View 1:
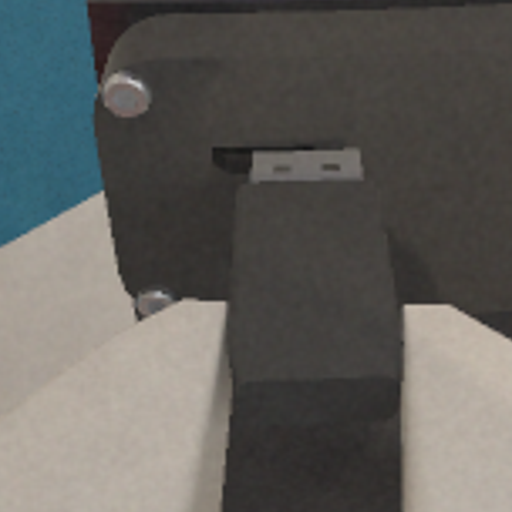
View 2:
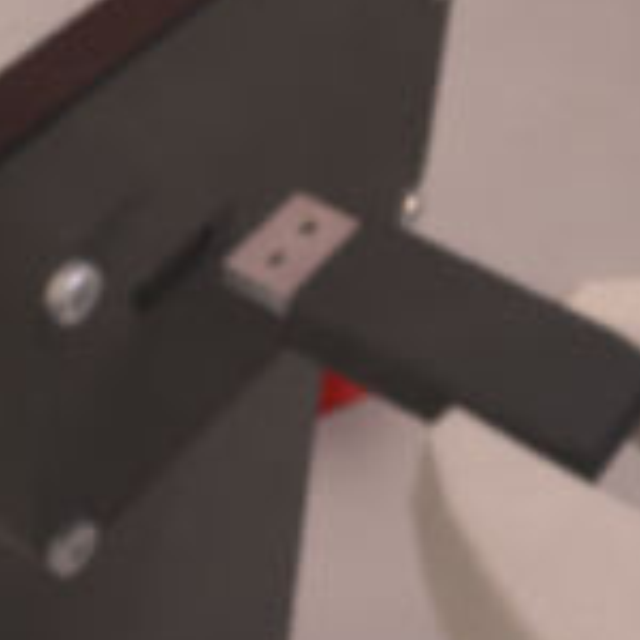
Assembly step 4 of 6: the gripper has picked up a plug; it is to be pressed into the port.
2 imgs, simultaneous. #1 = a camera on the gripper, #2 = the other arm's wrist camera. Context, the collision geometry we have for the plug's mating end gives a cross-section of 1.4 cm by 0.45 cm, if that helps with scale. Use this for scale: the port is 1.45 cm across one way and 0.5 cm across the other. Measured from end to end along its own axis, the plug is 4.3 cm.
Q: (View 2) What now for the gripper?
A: Move the plug 0.75 cm down in the image. Then push it straight in.

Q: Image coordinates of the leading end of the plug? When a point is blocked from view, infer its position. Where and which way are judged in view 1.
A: (306, 163)

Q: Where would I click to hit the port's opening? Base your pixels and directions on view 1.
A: (264, 160)

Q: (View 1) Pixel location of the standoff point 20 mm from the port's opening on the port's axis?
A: (261, 253)

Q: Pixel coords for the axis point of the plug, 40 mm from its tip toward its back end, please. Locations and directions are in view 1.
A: (317, 381)

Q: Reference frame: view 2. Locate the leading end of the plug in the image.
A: (258, 241)

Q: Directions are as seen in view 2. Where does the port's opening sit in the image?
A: (172, 272)

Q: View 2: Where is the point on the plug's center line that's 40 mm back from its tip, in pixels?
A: (596, 415)

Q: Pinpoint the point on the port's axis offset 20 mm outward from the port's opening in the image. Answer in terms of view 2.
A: (325, 360)

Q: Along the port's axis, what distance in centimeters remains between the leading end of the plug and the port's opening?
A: 0.69 cm

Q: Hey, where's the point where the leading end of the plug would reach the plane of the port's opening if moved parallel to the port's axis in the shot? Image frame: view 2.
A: (207, 213)

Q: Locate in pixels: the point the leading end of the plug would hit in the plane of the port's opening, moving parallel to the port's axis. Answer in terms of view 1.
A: (305, 134)

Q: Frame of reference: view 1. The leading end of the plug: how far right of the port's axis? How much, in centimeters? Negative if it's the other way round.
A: +0.57

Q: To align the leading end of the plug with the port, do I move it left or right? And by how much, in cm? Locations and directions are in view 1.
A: left, 0.57 cm
